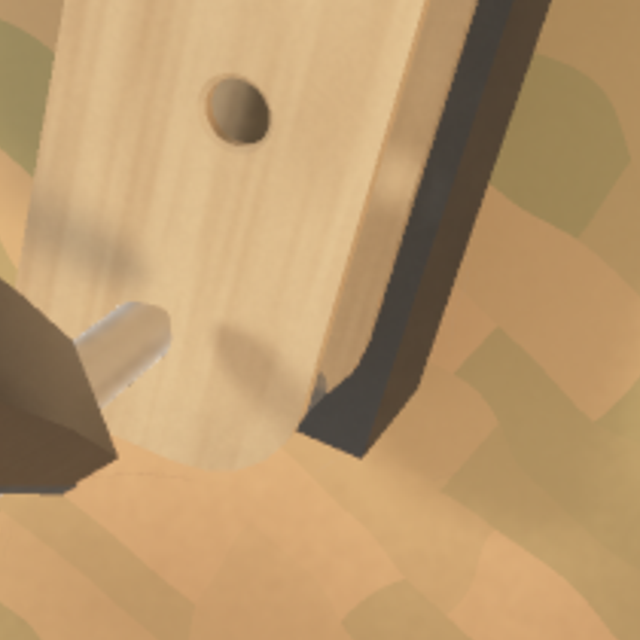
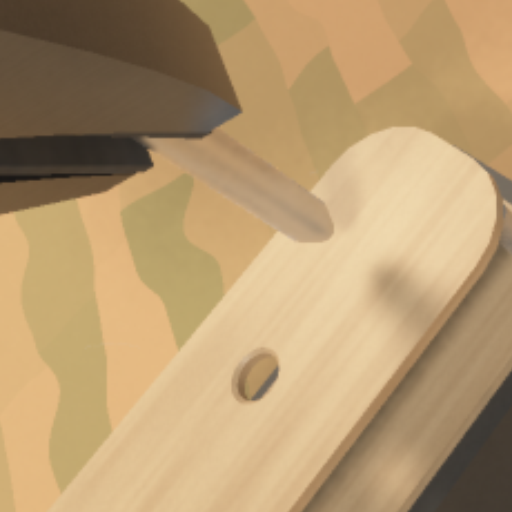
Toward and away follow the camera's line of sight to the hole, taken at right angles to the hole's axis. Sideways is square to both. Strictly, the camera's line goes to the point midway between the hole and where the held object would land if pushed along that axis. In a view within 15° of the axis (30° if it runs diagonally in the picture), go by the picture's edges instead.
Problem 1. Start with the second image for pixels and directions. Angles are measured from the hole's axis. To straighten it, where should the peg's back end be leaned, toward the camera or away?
It should be leaned toward the camera.
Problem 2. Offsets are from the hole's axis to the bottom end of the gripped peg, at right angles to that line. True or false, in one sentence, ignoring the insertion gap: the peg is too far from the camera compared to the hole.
False, it is not too far from the camera.
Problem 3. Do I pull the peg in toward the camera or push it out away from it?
Push it out away from the camera, 3.4 mm.
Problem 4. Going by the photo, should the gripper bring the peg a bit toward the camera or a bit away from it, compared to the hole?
A bit away from the camera, 3.4 mm.
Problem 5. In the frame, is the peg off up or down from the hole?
up
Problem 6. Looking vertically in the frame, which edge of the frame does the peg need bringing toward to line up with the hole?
The bottom edge
